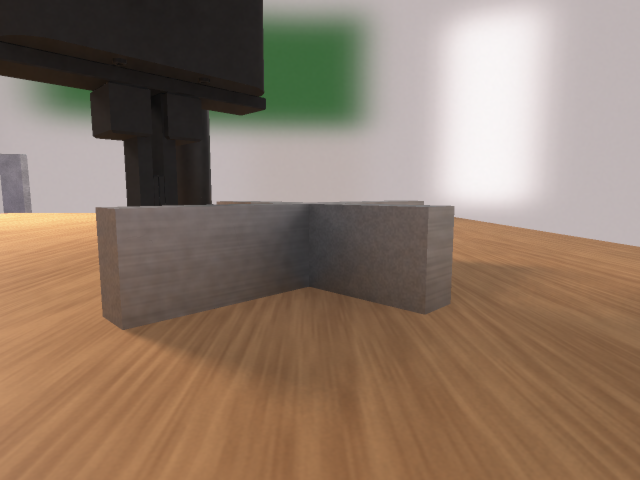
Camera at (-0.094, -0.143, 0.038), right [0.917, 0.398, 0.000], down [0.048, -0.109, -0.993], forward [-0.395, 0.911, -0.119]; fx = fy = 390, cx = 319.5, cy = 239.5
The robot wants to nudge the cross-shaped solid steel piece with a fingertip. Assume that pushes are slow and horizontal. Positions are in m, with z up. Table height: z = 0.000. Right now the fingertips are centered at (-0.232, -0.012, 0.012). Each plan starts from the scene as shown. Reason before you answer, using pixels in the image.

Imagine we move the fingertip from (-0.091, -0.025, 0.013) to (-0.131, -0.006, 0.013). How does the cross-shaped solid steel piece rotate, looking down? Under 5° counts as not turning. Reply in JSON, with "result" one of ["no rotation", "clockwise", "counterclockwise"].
Center of mass: (309, 242)
Path: (496, 280) to (374, 259)
Looking along the push, its line passes 0.001 m right of the center of mass.
That leaves almost no lever to turn it.
Answer: {"result": "no rotation"}

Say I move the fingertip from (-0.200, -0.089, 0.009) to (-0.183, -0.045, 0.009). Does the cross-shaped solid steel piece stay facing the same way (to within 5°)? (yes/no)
Center of mass: (309, 242)
Path: (5, 312) to (189, 281)
Looking along the push, its line passes 0.001 m right of the center of mass.
That leaves almost no lever to turn it.
Answer: yes

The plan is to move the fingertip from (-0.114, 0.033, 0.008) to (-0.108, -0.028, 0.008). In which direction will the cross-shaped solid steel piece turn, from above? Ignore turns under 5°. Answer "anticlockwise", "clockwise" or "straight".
Center of mass: (309, 242)
Path: (437, 260) to (429, 294)
Looking along the push, its line passes 0.052 m left of the center of mass.
Pushing on the left turns it clockwise.
Answer: clockwise

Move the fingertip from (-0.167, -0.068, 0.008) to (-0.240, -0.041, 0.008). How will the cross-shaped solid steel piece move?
Center of mass: (309, 242)
Path: (175, 308) to (84, 268)
Looking along the push, its line passes 0.072 m left of the center of mass.
Pushing on the left turns it clockwise.
Answer: It slides, and turns clockwise by about 40° (seen from above).

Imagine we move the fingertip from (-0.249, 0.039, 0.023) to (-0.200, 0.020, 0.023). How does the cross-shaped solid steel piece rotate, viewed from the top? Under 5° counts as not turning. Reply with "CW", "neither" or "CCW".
Center of mass: (309, 242)
Path: (200, 217) to (253, 222)
Looking along the push, its line passes 0.002 m right of the center of mass.
That leaves almost no lever to turn it.
Answer: neither
